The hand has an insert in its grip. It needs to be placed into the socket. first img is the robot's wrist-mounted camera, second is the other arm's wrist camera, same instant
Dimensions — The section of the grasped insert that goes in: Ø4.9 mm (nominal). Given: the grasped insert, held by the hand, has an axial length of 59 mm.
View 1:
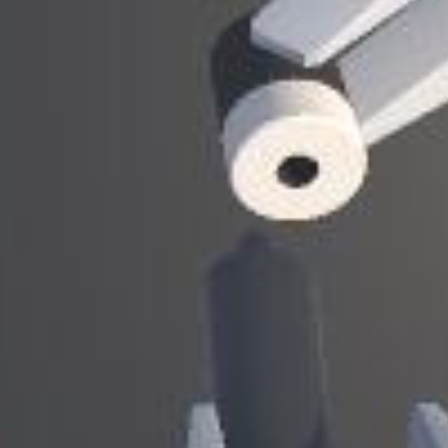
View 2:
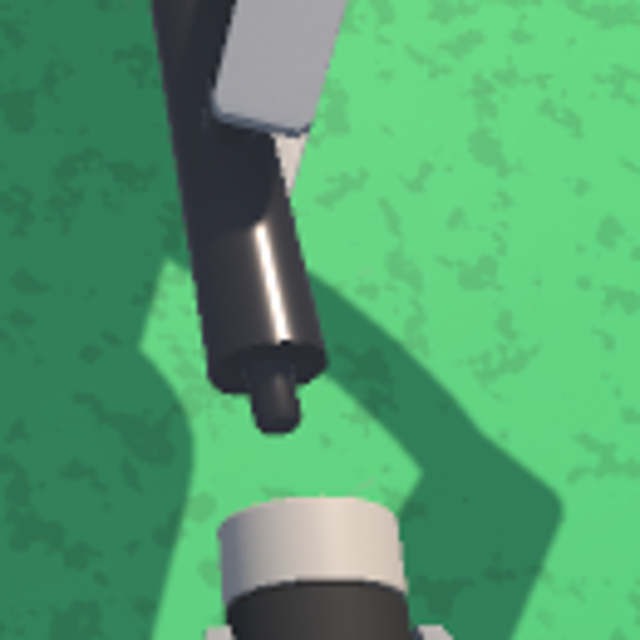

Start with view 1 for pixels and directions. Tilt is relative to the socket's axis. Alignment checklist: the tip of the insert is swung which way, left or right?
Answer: right

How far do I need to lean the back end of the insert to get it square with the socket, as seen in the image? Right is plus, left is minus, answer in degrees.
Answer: 4°

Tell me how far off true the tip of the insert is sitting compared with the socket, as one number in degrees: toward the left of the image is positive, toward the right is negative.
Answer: -4°

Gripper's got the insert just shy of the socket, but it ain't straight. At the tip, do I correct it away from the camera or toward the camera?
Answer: Away

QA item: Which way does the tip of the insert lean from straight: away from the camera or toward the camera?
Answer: The tip leans 4° toward the camera.

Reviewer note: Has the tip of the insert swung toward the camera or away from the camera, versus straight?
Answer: The tip has swung 4° toward the camera.

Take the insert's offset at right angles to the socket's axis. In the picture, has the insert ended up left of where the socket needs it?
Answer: Yes

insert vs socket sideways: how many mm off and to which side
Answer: 6.5 mm, left
